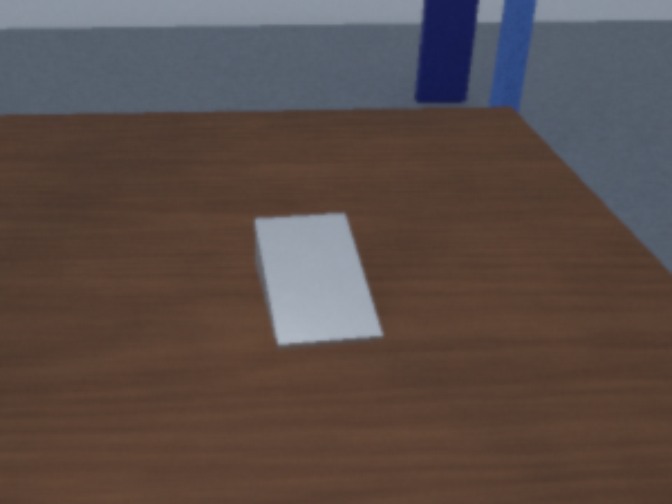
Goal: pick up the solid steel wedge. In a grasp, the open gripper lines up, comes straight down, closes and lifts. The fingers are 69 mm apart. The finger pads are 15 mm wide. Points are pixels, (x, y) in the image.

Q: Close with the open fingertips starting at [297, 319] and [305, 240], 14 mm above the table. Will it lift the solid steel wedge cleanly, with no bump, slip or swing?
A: No.
